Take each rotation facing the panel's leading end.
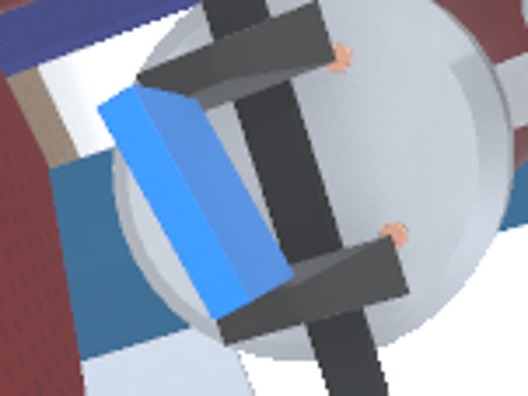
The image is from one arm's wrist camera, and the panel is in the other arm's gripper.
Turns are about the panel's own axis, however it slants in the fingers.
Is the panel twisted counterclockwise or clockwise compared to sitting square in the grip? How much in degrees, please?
Counterclockwise, 11.4°
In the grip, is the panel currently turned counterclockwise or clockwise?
Counterclockwise
